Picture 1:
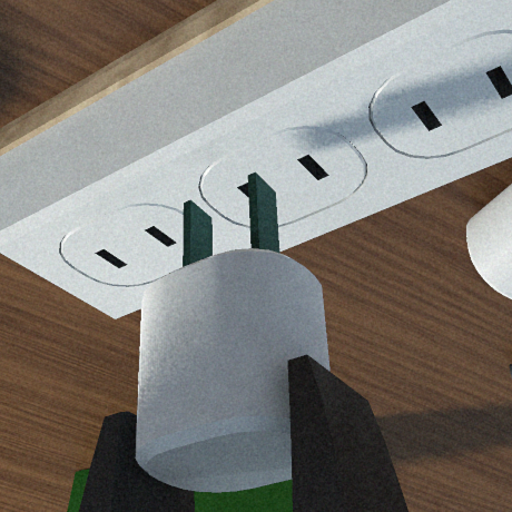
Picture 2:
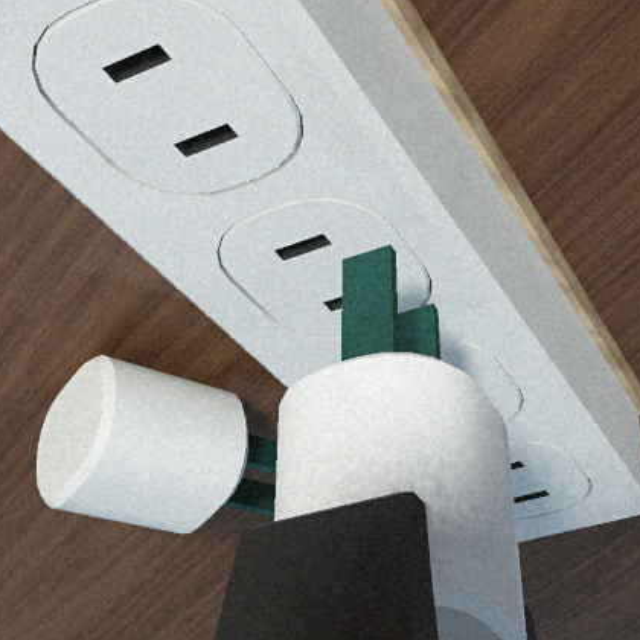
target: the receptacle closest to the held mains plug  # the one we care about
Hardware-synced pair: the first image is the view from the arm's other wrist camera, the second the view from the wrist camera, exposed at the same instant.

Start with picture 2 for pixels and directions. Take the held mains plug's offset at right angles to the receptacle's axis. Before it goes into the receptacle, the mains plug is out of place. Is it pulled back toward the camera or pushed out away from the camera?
Pulled back
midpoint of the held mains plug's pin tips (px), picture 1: (229, 195)
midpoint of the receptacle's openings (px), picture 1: (282, 181)
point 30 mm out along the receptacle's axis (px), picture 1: (295, 328)
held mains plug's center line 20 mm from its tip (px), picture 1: (232, 299)
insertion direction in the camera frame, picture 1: [-0.04, -0.82, 0.57]
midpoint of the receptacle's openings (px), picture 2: (327, 274)
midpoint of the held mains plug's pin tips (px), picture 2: (391, 283)
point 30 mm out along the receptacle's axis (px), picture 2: (326, 478)
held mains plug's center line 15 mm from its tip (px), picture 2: (394, 387)
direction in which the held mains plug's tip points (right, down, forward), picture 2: [-0.04, -0.83, 0.56]
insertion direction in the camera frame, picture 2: [-0.04, -0.83, 0.56]
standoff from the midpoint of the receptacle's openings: 8.2 mm
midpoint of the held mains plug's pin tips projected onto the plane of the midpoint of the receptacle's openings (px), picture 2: (389, 230)
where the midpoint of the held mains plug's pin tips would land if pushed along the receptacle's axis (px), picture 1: (227, 157)
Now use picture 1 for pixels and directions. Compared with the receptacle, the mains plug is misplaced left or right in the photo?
Left
